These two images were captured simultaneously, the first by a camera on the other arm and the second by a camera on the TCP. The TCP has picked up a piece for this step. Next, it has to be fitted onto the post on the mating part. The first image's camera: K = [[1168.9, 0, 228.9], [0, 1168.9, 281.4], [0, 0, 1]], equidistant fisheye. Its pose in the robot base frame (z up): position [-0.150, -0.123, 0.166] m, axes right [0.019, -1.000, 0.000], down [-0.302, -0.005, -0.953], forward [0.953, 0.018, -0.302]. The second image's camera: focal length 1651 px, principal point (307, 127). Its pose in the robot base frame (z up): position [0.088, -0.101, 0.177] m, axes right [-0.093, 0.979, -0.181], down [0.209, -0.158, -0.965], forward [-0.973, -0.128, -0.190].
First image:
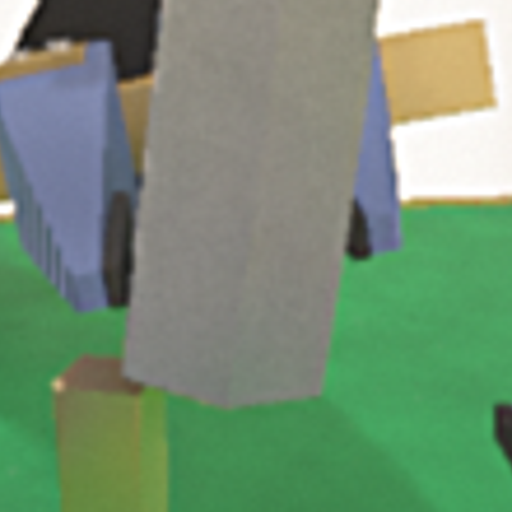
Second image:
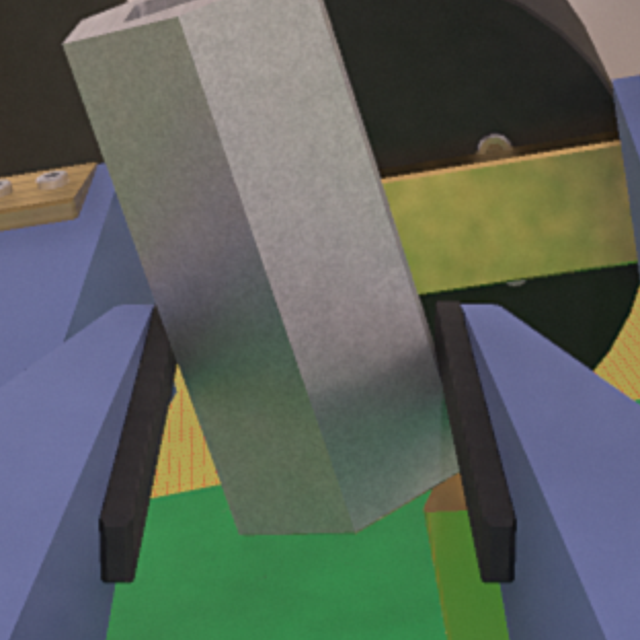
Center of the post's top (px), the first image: (109, 373)
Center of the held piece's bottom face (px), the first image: (218, 368)
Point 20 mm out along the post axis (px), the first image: (103, 184)
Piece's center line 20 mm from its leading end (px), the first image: (244, 173)
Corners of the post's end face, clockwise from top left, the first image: (81, 354), (166, 361), (141, 395), (50, 387)
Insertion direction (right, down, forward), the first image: [0.00, 0.95, 0.30]
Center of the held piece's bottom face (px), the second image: (352, 474)
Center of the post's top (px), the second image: (490, 483)
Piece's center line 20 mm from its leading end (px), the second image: (277, 254)
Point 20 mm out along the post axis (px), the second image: (449, 249)
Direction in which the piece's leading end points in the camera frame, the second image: [0.31, 0.93, 0.21]
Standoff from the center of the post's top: 1.5 mm
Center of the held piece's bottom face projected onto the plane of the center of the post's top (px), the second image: (355, 490)
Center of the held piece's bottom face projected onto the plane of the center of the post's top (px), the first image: (218, 382)
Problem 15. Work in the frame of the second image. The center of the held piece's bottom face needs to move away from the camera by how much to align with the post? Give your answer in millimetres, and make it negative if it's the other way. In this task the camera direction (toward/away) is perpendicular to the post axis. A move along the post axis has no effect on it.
-3.2
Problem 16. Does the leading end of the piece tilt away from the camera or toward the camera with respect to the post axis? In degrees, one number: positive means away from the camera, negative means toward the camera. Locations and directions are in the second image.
2
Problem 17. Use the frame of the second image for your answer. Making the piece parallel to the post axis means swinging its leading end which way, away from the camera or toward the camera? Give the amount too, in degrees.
2° toward
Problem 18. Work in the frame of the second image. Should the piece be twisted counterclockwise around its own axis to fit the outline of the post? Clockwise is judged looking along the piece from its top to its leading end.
No
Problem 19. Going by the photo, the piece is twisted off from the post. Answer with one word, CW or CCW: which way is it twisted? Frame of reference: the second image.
CCW
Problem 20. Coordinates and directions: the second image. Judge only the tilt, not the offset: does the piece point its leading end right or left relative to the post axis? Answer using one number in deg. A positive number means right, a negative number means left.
8
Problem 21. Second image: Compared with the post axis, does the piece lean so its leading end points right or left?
Right
